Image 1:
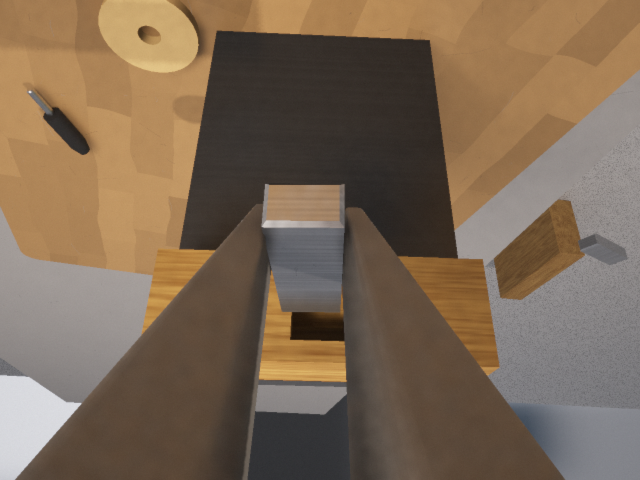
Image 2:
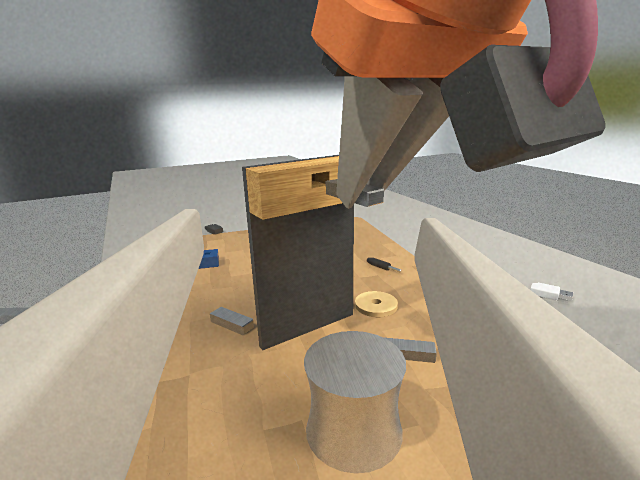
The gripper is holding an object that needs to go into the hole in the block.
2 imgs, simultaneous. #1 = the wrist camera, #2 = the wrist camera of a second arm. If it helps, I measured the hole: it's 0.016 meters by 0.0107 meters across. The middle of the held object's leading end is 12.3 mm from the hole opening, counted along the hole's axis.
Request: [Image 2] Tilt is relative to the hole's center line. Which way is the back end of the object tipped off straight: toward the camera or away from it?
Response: The back end is tipped away from the camera.
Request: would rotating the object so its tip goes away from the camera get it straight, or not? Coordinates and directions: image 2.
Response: yes
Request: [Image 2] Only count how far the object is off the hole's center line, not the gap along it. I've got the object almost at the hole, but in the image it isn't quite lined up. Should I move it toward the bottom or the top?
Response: top
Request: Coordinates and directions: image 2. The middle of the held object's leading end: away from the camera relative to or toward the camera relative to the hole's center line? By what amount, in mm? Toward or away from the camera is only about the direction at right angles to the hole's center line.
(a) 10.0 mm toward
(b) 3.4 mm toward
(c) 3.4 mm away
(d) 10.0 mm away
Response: c
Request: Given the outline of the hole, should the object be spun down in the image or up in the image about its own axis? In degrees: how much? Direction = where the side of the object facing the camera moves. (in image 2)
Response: 0.2 degrees down
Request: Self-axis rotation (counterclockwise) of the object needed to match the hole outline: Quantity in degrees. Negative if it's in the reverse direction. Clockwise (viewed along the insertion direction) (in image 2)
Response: 0.2
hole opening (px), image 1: (319, 321)
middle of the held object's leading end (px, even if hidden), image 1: (311, 295)
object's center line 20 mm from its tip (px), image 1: (308, 261)
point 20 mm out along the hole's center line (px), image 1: (323, 294)
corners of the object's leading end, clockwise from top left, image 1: (287, 281), (336, 282), (336, 310), (285, 309)
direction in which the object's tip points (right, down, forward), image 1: [0.02, 0.48, 0.88]
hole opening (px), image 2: (320, 179)
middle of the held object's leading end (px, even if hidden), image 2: (333, 185)
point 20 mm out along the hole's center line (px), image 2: (336, 184)
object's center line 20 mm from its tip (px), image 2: (351, 190)
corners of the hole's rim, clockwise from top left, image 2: (311, 173), (329, 171), (329, 185), (311, 188)
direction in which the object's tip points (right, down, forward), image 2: [-0.59, -0.28, 0.75]
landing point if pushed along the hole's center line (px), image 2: (323, 182)
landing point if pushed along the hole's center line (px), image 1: (310, 312)
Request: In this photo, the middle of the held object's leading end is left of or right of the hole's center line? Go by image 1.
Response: left
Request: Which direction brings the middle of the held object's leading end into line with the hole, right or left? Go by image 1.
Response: right
